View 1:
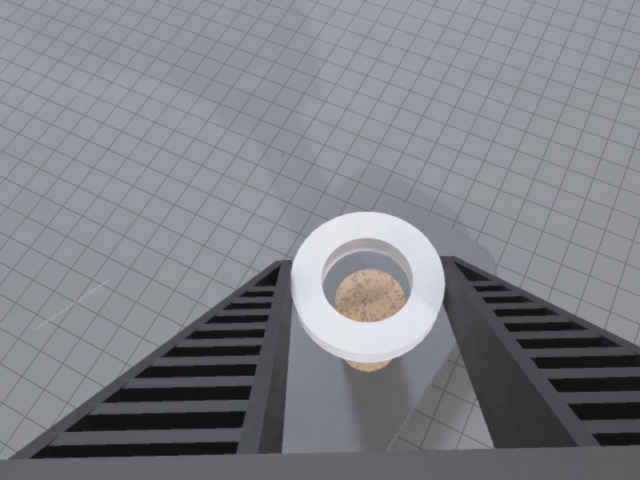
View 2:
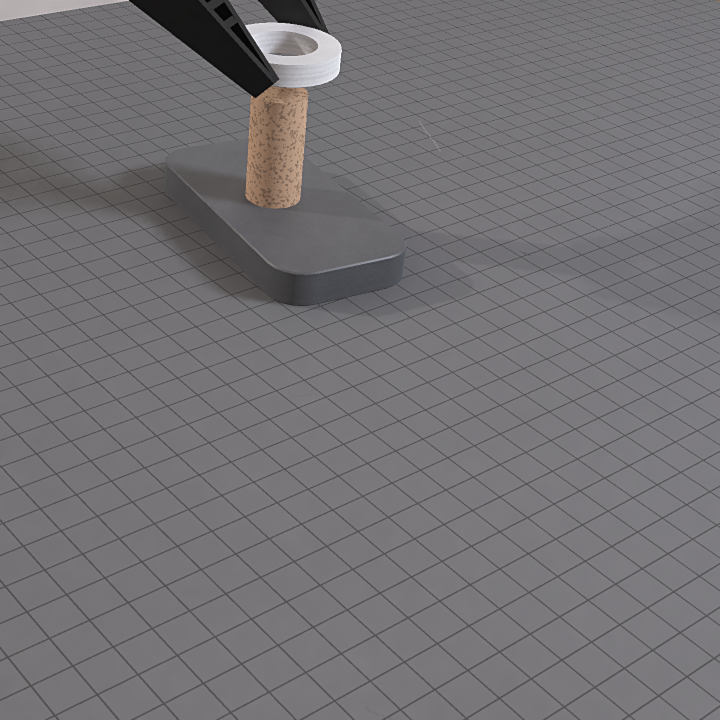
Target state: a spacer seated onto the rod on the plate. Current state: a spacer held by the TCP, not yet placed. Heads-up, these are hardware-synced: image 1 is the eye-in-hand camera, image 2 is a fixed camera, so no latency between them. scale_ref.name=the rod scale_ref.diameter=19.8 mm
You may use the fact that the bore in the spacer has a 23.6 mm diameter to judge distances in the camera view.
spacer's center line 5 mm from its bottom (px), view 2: (283, 51)
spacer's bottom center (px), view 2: (282, 65)
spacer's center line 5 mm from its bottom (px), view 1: (366, 283)
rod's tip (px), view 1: (369, 301)
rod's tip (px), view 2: (279, 92)
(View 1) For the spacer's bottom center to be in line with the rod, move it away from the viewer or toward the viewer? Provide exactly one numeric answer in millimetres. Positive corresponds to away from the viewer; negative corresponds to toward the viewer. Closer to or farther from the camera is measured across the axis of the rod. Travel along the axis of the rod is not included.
0
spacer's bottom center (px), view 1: (366, 290)
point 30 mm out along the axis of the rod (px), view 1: (372, 256)
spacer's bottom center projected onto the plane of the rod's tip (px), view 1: (365, 302)
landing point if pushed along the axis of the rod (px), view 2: (280, 90)
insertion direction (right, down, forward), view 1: [0.05, 0.45, 0.89]
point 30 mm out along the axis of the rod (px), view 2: (285, 7)
